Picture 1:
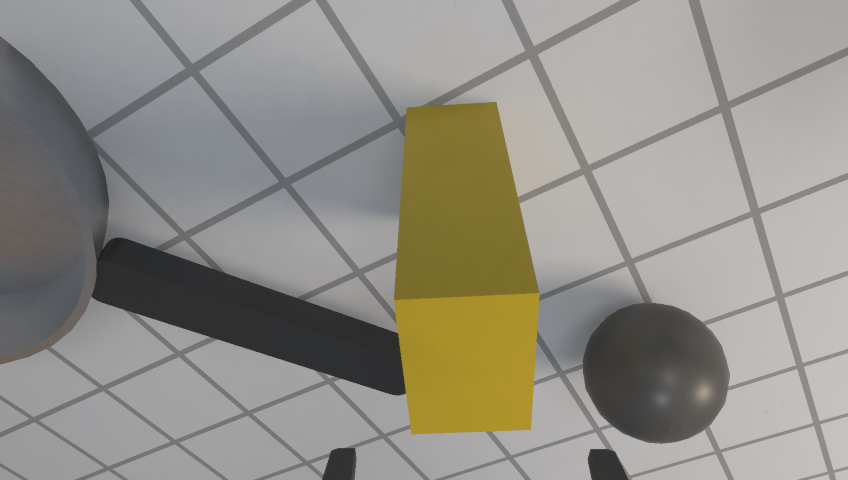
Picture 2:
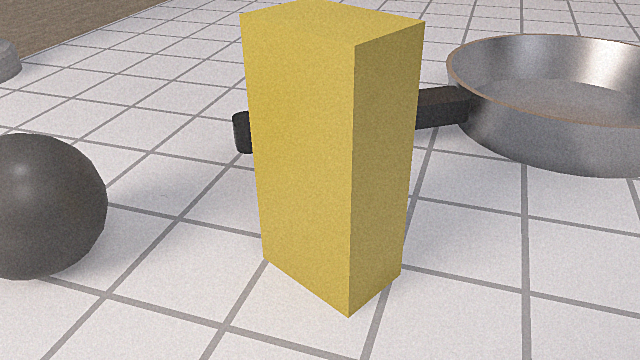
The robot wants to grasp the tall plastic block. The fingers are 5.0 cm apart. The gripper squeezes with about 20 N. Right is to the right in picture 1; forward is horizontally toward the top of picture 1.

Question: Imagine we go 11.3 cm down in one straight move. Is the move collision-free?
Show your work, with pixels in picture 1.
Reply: Path of the gripper's tip: (472, 453) to (453, 181)
Height above the table: 12.1 cm to 0.8 cm
After 8.5 cm, the body of the gripper hits the tall plastic block at (535, 364).
Answer: No.
